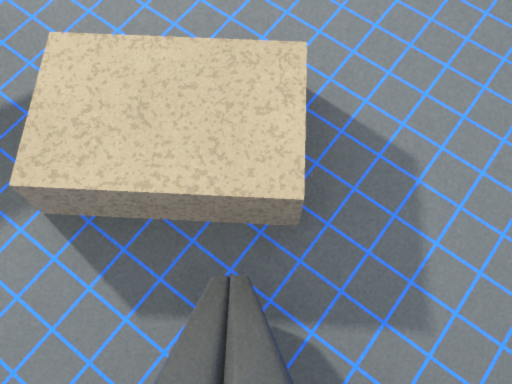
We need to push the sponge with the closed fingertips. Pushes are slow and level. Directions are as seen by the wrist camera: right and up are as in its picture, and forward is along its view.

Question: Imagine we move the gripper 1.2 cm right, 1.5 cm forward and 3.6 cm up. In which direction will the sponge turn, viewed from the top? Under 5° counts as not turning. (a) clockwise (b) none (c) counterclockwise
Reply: c

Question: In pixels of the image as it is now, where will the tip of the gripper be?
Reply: (266, 177)

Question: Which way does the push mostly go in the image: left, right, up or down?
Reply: up

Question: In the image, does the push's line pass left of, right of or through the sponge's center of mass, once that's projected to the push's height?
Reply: Right of it
